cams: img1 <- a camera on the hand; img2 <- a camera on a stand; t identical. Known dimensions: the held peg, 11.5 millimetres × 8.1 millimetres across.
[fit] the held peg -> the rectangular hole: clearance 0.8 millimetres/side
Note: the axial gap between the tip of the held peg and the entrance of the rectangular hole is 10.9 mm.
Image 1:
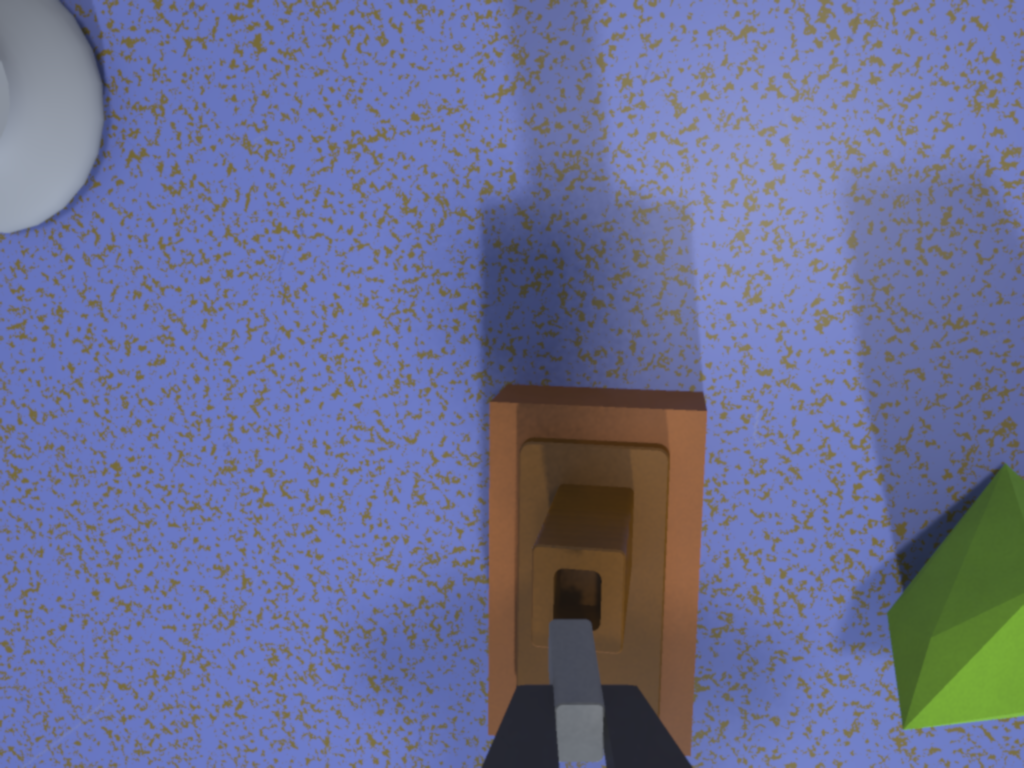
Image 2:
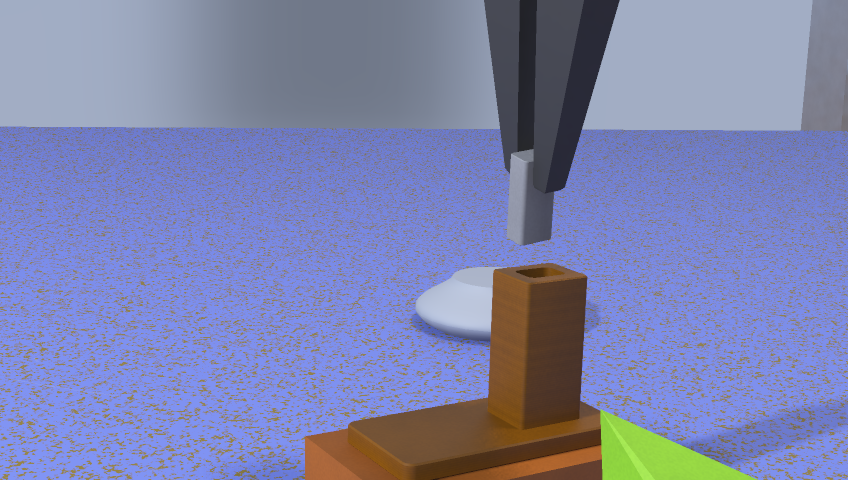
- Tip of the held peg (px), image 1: [569, 645]
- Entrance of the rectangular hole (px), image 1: [577, 600]
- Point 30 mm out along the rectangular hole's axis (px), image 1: [559, 670]
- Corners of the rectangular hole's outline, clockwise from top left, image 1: [553, 567], [602, 571], [600, 632], [552, 628]
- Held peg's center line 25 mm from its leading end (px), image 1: [579, 729]
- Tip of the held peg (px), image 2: [528, 237]
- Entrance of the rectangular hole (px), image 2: [540, 272]
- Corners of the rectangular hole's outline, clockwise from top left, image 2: [512, 271], [548, 266], [567, 273], [531, 278]
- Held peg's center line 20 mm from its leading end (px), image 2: [532, 174]
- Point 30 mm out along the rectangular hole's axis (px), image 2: [545, 173]
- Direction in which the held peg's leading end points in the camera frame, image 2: [-0.02, 0.91, 0.41]
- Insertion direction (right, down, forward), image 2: [-0.03, 0.98, 0.21]
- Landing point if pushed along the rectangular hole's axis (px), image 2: [527, 273]
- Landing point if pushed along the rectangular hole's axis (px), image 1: [575, 621]
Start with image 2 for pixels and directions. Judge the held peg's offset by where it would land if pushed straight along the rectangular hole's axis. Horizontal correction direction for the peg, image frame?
right
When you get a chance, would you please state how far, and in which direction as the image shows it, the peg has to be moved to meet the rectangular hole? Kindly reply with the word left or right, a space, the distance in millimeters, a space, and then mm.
right 3.9 mm
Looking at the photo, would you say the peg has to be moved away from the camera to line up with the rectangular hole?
Yes
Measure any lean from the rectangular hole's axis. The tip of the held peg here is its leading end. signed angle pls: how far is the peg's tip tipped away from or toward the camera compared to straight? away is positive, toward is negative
+12°
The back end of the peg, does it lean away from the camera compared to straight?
No
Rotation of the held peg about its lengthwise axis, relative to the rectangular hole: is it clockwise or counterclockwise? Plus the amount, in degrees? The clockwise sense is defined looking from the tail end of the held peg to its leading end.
0 deg
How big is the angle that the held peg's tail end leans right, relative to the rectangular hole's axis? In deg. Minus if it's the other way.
1
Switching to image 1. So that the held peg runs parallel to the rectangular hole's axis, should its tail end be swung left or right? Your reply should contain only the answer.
Left
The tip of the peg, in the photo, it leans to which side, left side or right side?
left
